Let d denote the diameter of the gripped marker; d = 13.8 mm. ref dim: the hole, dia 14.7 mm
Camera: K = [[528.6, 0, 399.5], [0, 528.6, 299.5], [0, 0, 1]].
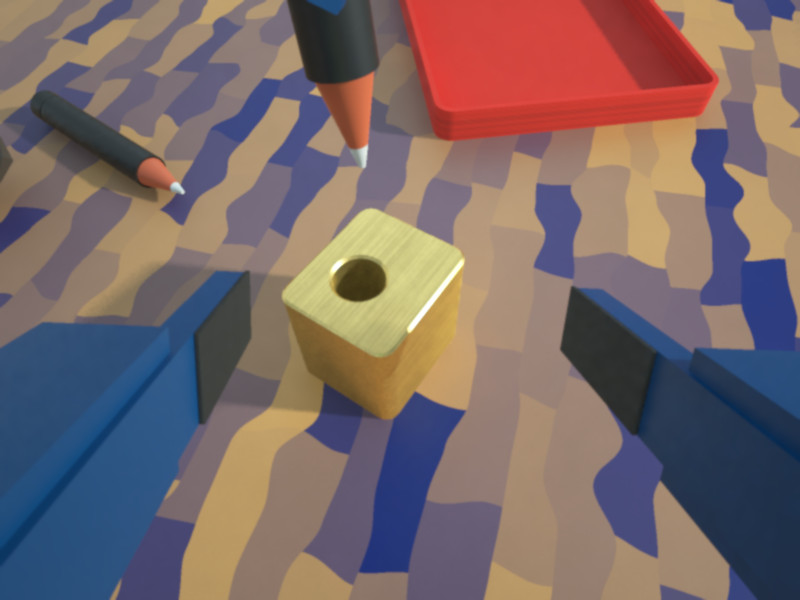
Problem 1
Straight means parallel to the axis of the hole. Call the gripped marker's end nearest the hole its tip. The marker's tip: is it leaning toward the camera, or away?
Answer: toward
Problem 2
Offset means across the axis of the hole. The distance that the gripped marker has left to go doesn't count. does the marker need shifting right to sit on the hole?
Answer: no
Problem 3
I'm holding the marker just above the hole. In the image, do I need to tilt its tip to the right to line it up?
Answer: No
